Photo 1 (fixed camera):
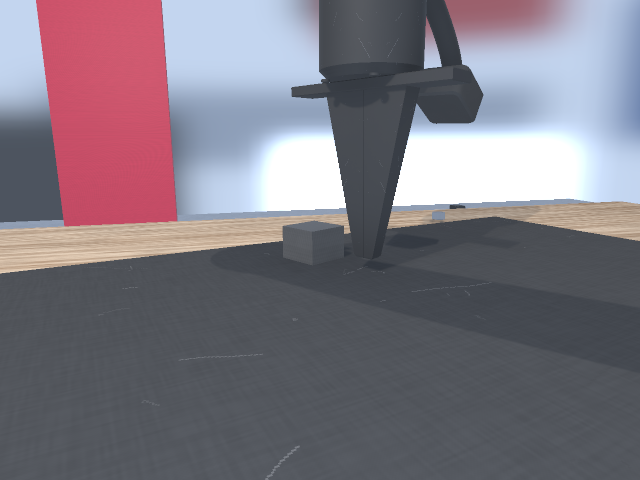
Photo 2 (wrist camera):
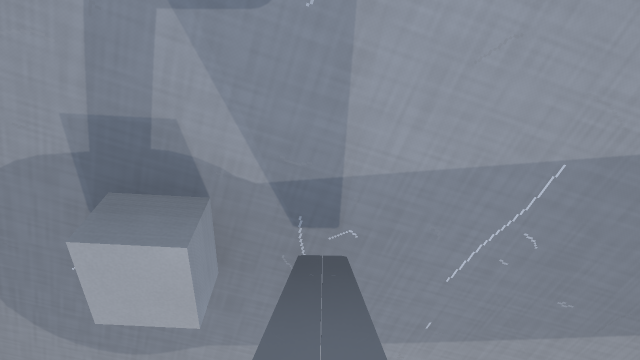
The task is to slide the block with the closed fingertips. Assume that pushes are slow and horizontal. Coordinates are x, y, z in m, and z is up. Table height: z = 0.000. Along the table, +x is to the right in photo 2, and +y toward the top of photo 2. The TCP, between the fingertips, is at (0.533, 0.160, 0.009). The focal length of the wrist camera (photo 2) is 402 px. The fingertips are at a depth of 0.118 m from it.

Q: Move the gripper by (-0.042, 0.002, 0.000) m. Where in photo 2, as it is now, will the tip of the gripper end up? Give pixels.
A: (177, 256)

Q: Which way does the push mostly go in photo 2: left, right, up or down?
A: left

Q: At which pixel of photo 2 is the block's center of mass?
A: (153, 259)

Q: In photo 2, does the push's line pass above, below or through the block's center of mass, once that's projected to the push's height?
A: Through it

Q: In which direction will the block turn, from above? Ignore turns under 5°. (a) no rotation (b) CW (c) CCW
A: a

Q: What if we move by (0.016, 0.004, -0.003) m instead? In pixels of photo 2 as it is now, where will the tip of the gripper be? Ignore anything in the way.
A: (375, 247)

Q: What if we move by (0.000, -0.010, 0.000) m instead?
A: (322, 288)
